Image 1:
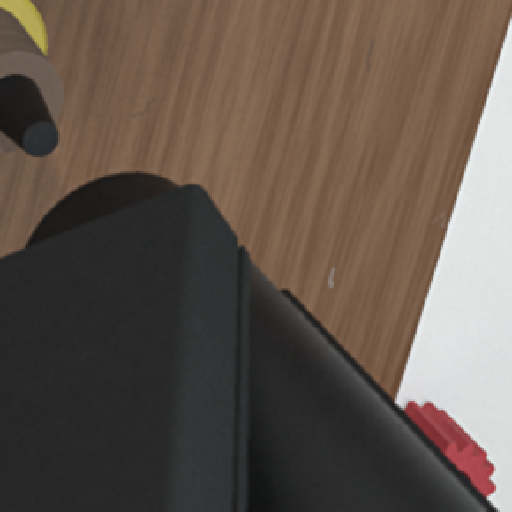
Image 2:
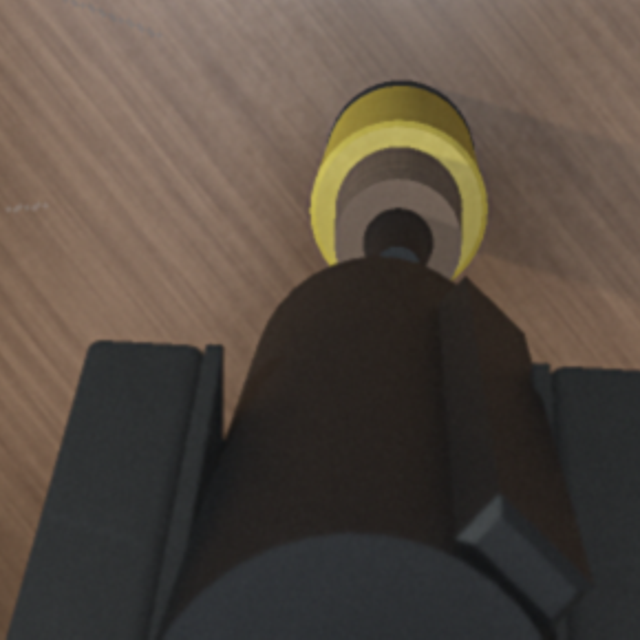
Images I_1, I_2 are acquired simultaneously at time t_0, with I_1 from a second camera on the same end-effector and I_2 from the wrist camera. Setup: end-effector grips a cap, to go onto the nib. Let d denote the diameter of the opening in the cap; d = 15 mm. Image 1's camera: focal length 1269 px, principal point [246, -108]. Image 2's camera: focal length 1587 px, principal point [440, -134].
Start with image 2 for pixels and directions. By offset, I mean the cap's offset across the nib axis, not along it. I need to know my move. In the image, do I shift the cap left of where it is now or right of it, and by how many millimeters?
Right of it, 1 mm

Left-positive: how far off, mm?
1 mm

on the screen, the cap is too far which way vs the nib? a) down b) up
a

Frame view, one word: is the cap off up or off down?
down

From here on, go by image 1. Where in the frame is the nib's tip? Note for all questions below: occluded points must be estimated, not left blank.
[41, 139]

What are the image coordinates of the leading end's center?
[114, 265]

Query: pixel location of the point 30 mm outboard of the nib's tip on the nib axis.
[143, 273]

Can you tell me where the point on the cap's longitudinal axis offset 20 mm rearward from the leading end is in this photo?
[209, 395]

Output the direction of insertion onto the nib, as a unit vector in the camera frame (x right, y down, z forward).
[-0.43, -0.21, 0.88]

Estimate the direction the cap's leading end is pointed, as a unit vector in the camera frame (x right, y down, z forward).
[-0.43, -0.21, 0.88]

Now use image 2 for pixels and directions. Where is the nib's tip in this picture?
[397, 269]

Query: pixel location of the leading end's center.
[377, 380]

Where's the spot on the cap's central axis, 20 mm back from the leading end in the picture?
[370, 483]

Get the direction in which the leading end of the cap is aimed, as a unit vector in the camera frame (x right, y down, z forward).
[-0.02, 0.03, 1.00]

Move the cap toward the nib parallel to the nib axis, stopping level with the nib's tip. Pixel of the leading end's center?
[383, 286]

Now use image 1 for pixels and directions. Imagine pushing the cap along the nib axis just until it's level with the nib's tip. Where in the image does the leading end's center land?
[23, 140]
